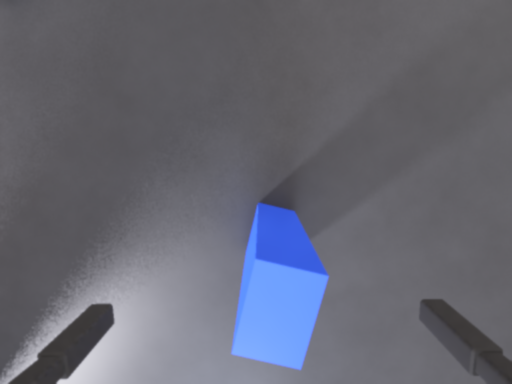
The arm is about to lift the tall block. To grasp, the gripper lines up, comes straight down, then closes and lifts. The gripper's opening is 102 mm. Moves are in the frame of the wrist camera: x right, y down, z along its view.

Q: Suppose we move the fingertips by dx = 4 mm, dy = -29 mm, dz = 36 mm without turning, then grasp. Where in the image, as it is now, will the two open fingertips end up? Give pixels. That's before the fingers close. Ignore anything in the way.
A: (162, 217) and (382, 213)

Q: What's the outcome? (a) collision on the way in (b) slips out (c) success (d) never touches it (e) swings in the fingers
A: d

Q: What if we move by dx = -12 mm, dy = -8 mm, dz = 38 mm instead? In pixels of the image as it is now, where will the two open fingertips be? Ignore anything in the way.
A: (129, 262) and (345, 259)

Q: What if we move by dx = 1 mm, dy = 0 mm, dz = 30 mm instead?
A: (150, 284) and (380, 280)

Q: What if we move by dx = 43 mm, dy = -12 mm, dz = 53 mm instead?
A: (245, 247) and (441, 244)

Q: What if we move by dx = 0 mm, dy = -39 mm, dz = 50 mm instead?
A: (163, 195) and (361, 191)
